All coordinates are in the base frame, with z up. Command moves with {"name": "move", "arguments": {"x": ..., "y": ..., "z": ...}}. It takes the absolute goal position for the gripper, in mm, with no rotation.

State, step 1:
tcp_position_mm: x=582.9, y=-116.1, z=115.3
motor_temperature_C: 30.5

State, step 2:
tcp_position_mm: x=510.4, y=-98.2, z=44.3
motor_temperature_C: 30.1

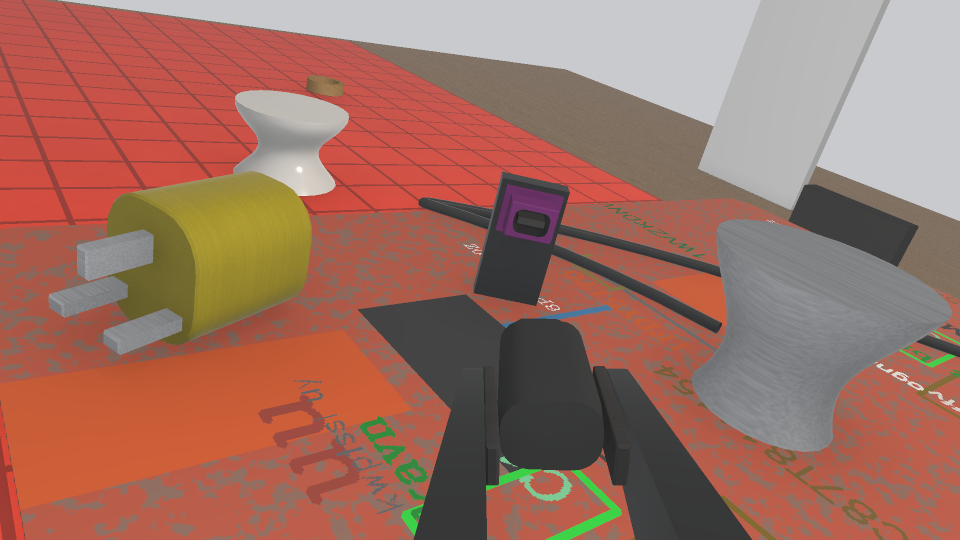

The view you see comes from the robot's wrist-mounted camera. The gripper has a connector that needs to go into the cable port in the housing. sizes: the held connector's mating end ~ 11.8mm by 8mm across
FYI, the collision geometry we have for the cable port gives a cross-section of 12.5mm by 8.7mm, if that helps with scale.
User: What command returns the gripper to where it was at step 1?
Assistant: {"name": "move", "arguments": {"x": 582.9, "y": -116.1, "z": 115.3}}
